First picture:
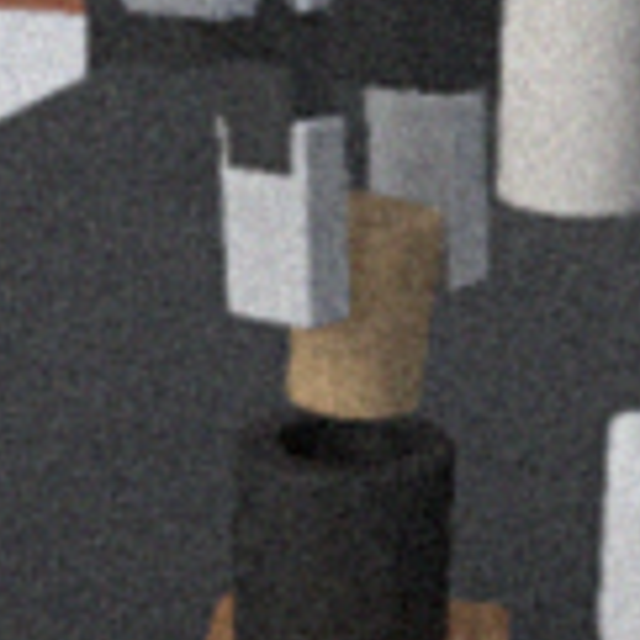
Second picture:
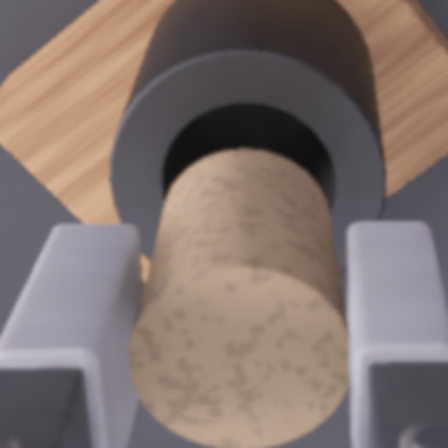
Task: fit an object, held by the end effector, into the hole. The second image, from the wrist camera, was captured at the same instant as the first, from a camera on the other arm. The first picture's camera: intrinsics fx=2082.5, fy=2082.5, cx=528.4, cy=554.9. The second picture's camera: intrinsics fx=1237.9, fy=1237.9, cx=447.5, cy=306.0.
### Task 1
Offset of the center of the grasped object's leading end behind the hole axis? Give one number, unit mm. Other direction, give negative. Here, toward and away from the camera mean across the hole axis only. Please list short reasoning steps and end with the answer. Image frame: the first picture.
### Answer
The first picture: leading end at (354, 395), hole at (344, 440)
The second picture: leading end at (247, 224), hole at (249, 184)
Let g be the gap along the axis, d the offset away from the first picture's camera, and s the offset to the right in the first picture
s ≈ 1.4 mm
In the first picture it looks 7.3 mm out along the axis: 0.94 g + 0.34 d = 7.3
In the second picture it looks 5.0 mm out along the axis: 0.41 g - 0.7 d + 0.58 s = 5.0
Solving: g = 8.2 mm, d = -1.2 mm
Final answer: -1.2
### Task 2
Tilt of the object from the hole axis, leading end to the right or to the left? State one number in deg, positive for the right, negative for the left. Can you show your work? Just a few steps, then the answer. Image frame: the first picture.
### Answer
Leading end at (354, 395)
30 mm back along its center line: (367, 212)
If it were straight, that would be at (357, 211)
The difference has a component of 10.1 px to the right
At about 6.49 px/mm, that's 10.1 / 6.49 = 1.6 mm
Its back end leans asin(1.6 / 30) = 3° that way, so its leading end points to the left
Final answer: -3
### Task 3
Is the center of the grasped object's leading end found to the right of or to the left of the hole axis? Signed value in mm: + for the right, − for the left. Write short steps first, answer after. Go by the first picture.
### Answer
Leading end at (354, 395), hole at (344, 440)
Gap along the axis ≈ 8.2 mm
Pushed straight in, it lands at (353, 443)
Its miss has a component of 8.5 px to the right
Scale that way ≈ 6.2 px/mm
Offset = 8.5 / 6.2 = 1.4 mm
Final answer: 1.4
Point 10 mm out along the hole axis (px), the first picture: (345, 382)
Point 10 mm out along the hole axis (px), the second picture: (246, 218)
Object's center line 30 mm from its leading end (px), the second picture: (242, 362)
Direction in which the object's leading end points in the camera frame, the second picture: [-0.12, -0.54, 0.83]
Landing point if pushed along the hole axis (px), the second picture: (250, 197)
